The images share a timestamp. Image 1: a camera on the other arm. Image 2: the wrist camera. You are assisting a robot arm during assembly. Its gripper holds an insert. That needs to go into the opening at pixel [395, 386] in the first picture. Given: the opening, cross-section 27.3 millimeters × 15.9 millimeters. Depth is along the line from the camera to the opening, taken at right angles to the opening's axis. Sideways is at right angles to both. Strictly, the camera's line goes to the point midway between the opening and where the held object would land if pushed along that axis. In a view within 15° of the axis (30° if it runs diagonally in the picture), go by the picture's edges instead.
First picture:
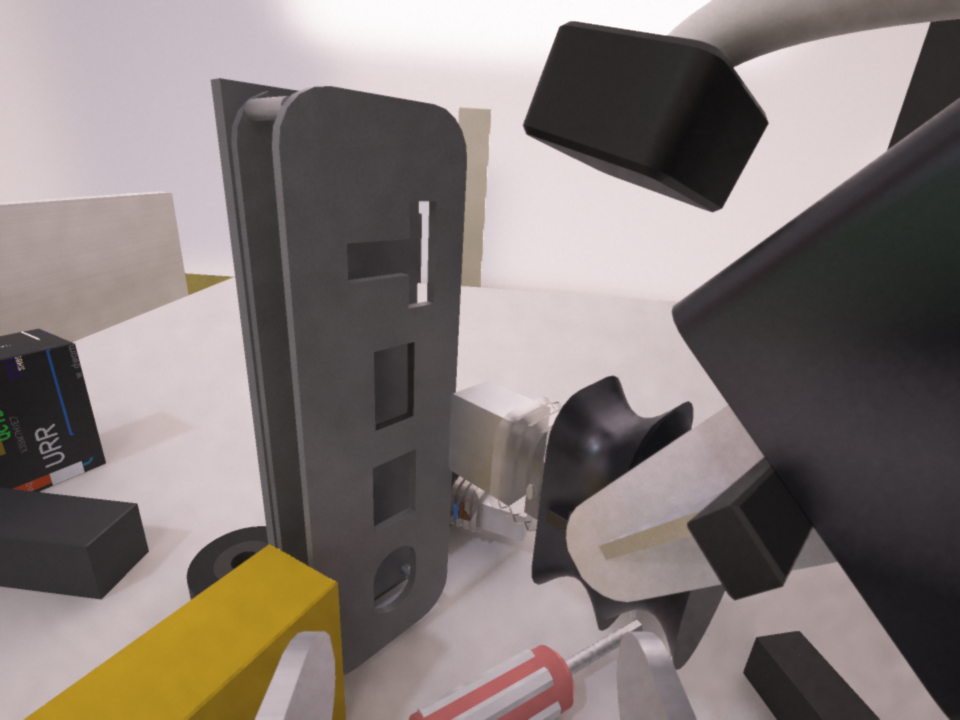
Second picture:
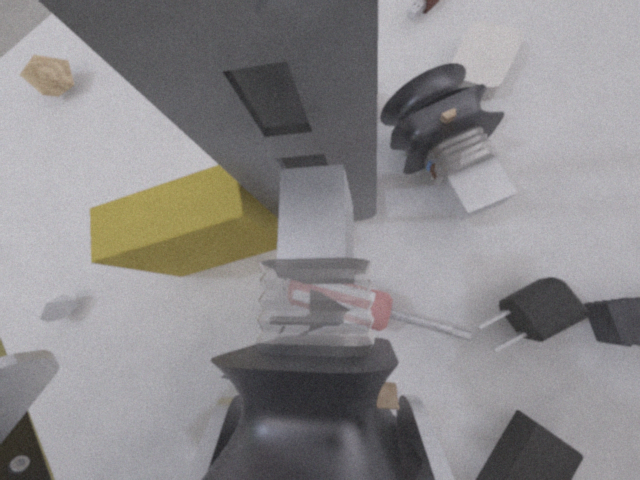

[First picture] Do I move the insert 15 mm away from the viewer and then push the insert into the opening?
Not yet. That move goes the wrong way. Move the insert 15 mm toward the viewer. Then slide it straight in.
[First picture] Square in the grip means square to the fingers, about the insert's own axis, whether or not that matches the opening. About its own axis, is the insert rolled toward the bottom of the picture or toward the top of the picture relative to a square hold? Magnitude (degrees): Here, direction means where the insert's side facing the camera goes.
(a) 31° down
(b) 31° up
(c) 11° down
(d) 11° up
c
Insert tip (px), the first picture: (466, 423)
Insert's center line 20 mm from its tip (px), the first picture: (514, 448)
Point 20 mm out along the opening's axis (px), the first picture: (436, 407)
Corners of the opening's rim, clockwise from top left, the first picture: (373, 352), (414, 341), (413, 416), (375, 431)
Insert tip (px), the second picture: (322, 188)
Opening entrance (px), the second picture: (273, 106)
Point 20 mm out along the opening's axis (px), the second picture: (270, 172)
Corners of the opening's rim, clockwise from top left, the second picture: (222, 71), (286, 61), (312, 131), (264, 137)
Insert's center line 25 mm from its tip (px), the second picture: (321, 277)
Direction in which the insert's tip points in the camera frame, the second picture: [0.01, -0.97, 0.23]
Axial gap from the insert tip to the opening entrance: 21 mm
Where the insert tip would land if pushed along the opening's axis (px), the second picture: (322, 121)
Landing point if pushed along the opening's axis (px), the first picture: (422, 400)
